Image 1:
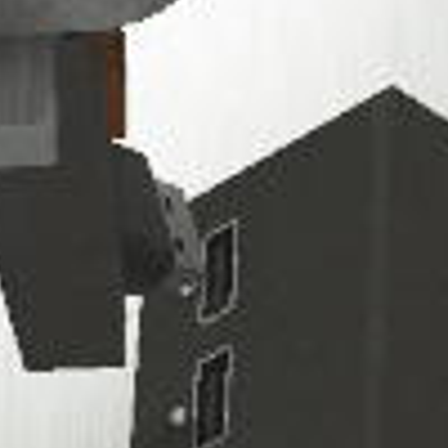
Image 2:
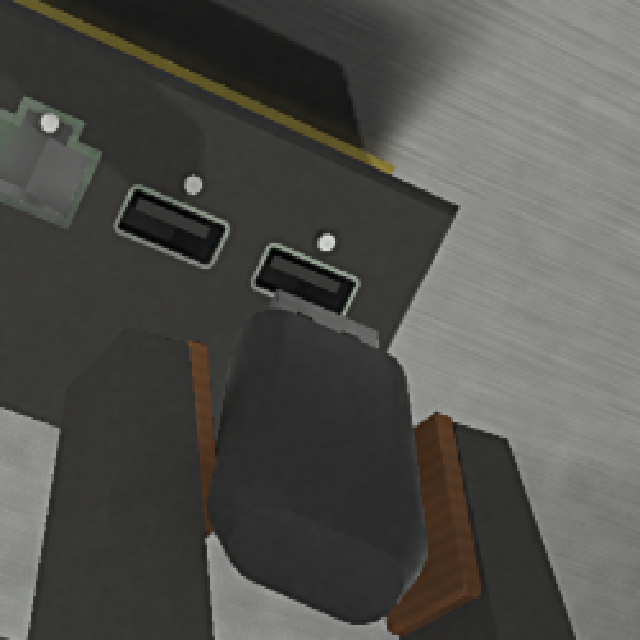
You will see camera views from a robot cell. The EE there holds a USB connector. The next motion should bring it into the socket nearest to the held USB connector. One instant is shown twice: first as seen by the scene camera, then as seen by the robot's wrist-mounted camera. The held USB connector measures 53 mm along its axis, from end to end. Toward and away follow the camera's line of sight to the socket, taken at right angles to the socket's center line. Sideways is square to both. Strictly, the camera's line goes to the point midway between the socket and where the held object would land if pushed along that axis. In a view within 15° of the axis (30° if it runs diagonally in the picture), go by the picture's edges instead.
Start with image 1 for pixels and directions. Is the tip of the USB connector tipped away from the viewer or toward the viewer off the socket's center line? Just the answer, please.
away

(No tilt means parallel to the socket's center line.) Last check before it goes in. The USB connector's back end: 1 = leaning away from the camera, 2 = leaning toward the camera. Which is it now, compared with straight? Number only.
2

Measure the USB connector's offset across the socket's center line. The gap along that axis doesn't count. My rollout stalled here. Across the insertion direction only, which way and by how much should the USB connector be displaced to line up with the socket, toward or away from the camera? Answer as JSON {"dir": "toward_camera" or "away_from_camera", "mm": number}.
{"dir": "away_from_camera", "mm": 3.5}

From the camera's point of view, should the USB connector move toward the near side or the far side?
Toward the far side.

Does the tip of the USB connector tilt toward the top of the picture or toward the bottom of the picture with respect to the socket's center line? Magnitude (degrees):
6 degrees up

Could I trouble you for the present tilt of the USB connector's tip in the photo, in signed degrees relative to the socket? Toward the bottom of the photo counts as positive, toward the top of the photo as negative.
-6°
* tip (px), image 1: [181, 239]
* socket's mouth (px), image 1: [219, 271]
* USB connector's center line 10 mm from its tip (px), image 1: [139, 225]
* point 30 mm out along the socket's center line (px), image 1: [36, 162]
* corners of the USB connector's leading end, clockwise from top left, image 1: [152, 201], [183, 186], [210, 277], [178, 292]
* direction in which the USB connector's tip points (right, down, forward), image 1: [0.59, 0.13, 0.80]
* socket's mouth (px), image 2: [305, 283]
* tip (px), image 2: [319, 326]
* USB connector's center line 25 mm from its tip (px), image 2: [317, 419]
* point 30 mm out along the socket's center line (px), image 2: [445, 364]
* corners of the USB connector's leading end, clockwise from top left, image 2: [277, 287], [378, 330], [360, 364], [260, 322]
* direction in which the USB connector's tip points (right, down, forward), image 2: [0.23, -0.34, 0.91]
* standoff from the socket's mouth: 9.3 mm
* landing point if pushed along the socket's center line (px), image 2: [281, 302]
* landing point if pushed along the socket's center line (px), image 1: [237, 272]

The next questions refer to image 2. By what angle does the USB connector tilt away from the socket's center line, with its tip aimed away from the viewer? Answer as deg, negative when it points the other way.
22
